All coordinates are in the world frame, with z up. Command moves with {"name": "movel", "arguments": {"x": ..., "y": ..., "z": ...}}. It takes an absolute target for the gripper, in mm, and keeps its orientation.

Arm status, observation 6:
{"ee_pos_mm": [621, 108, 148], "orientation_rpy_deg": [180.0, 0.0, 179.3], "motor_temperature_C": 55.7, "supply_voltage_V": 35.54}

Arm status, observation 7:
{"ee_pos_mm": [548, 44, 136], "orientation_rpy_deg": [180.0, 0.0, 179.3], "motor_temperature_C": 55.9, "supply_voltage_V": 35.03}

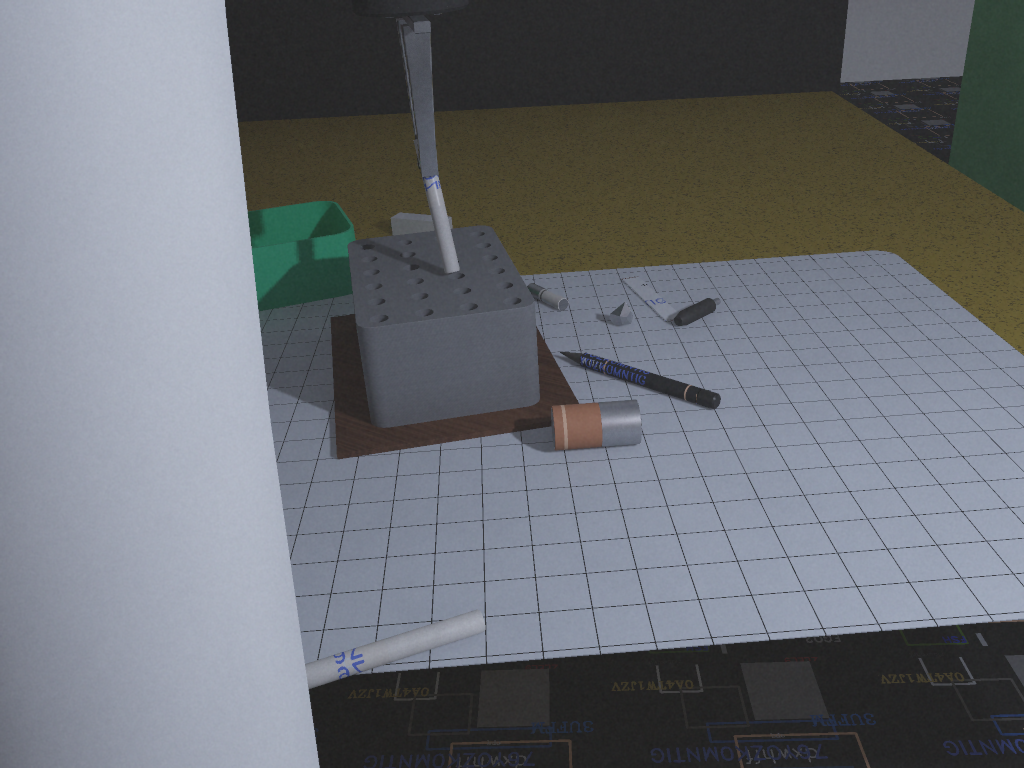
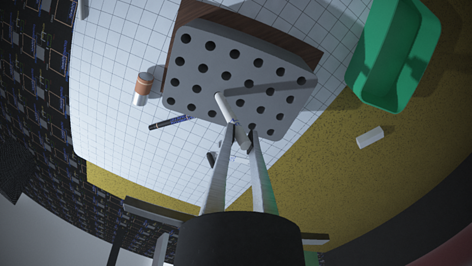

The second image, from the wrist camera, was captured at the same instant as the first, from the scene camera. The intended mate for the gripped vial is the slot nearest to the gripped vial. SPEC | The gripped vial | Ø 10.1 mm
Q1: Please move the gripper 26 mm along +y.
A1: {"name": "movel", "arguments": {"x": 548, "y": 70, "z": 136}}
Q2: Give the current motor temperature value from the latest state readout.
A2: 55.9 C
